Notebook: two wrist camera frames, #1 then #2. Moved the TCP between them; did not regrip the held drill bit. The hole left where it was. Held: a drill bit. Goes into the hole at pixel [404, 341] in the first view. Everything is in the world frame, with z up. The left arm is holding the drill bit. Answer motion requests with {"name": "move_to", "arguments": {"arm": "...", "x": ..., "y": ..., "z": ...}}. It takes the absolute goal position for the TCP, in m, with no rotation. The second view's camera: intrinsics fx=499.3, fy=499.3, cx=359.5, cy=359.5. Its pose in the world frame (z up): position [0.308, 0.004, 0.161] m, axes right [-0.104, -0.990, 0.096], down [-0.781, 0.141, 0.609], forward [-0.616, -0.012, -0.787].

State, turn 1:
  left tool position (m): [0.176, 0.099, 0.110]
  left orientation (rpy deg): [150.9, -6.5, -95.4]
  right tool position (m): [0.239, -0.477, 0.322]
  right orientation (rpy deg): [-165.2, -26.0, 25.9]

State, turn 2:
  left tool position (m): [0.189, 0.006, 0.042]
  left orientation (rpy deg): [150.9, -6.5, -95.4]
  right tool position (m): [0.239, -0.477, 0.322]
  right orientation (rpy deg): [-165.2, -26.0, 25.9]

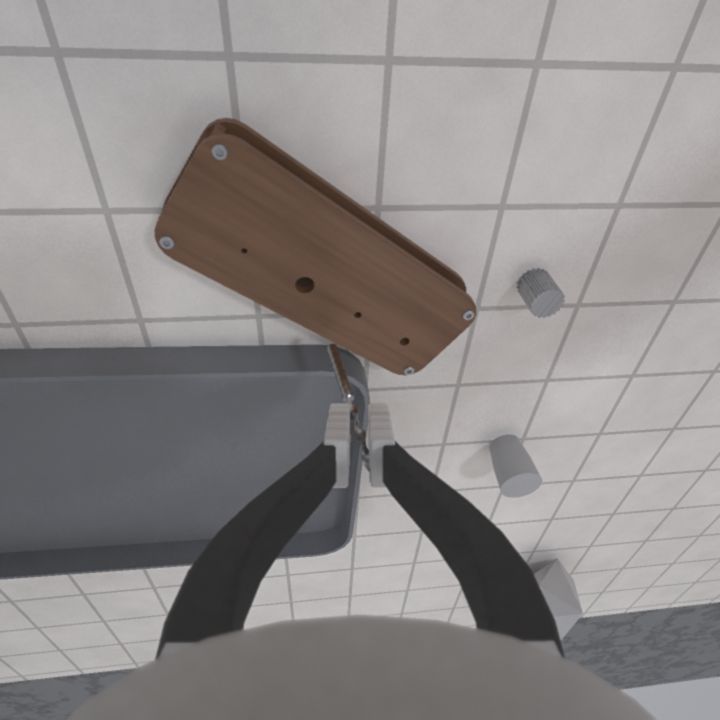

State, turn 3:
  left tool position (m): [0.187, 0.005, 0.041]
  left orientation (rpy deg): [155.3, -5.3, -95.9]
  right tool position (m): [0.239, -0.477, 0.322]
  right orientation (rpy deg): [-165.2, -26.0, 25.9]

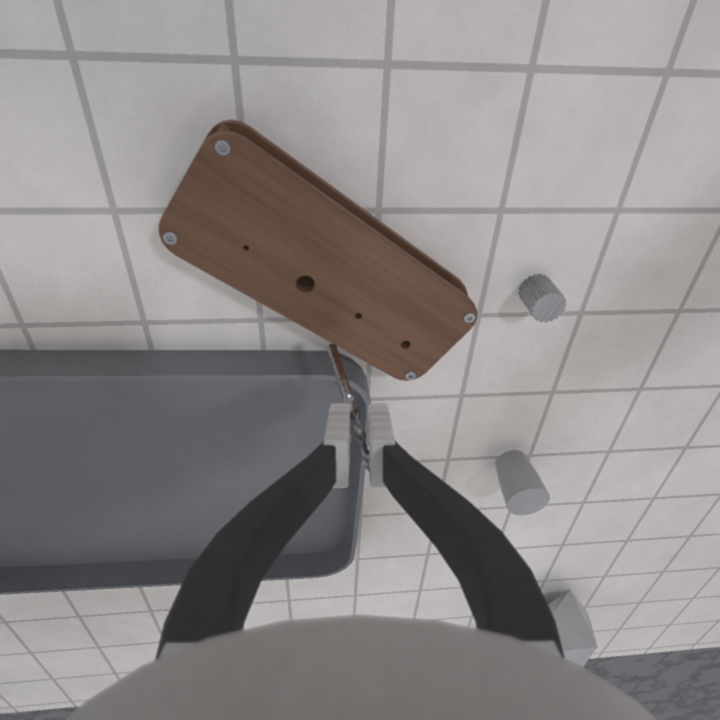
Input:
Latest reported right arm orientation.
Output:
[-165.2, -26.0, 25.9]

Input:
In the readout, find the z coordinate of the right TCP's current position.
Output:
0.322

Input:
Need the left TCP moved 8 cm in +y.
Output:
{"name": "move_to", "arguments": {"arm": "left", "x": 0.187, "y": 0.085, "z": 0.041}}

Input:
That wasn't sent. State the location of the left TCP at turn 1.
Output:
[0.176, 0.099, 0.110]
